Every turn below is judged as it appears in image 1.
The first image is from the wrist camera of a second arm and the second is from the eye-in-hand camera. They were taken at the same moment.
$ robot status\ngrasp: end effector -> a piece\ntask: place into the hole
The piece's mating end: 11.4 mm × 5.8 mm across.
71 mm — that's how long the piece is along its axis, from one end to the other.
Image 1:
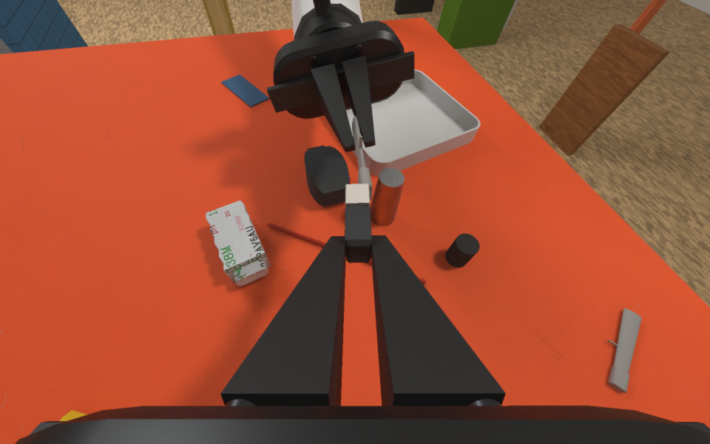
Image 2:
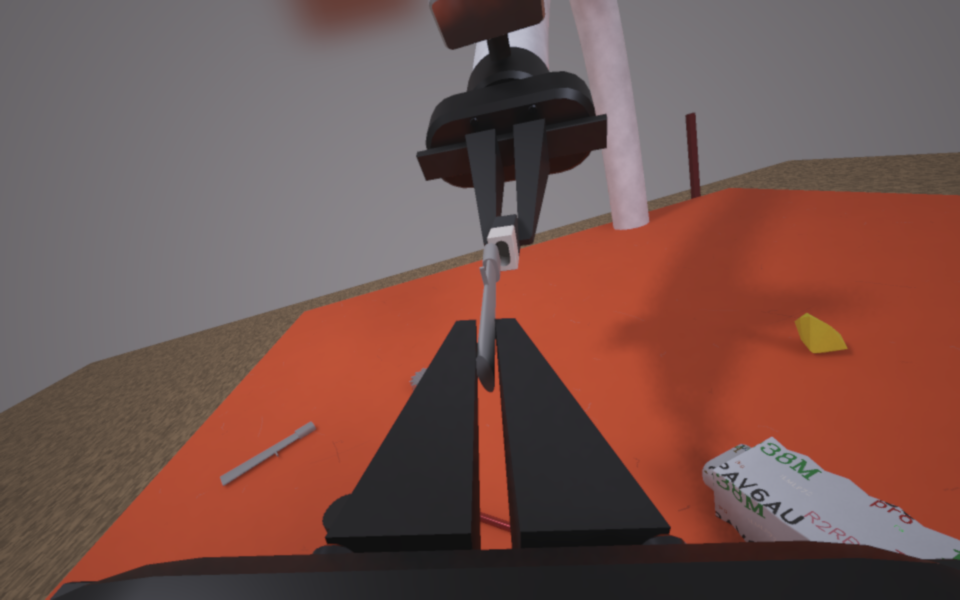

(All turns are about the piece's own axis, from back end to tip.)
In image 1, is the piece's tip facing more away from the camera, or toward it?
Toward

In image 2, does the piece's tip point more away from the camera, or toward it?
Away

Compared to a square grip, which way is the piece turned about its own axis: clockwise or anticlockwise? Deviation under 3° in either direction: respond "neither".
Clockwise
